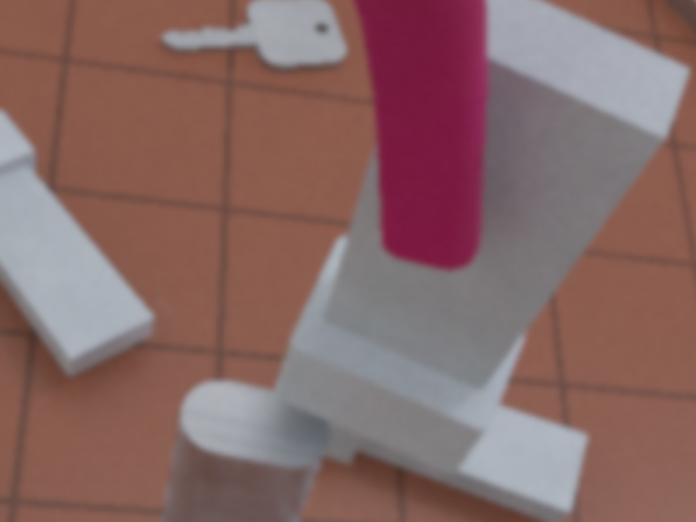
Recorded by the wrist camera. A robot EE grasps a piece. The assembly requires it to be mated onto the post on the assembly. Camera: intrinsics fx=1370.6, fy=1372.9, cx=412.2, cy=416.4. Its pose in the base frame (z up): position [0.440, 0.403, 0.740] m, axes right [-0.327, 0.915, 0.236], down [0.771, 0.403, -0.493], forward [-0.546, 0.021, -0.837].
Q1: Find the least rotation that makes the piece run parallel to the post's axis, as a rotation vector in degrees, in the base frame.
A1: [1, -7, 0]
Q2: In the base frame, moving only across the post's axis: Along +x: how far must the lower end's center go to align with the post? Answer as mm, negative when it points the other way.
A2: 10.2
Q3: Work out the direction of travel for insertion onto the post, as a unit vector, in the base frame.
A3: [0.00, 0.00, -1.00]
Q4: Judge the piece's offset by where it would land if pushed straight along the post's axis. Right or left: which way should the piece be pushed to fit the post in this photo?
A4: It should be pushed to the left.
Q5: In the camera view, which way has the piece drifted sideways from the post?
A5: To the right
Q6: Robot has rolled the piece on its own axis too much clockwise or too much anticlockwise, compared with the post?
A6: clockwise
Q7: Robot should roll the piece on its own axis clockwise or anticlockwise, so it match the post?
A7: anticlockwise
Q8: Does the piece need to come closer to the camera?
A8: Yes.
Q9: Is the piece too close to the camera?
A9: No.
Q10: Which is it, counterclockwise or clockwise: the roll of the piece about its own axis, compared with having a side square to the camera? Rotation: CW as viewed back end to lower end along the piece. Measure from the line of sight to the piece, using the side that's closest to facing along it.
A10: counterclockwise
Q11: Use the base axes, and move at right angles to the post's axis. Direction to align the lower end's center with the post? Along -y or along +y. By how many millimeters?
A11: 12.3 mm -y
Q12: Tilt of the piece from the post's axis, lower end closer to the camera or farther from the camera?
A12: farther
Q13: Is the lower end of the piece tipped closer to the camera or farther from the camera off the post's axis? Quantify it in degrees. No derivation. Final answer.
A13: 6.9° farther
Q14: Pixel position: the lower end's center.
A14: [387, 383]
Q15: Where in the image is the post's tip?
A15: [256, 423]
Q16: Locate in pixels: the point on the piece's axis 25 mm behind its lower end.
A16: [435, 285]
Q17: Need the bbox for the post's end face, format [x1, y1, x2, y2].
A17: [181, 381, 330, 467]
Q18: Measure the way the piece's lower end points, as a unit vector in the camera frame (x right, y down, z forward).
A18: [-0.22, 0.39, 0.90]
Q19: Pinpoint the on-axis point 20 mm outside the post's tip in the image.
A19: [283, 332]
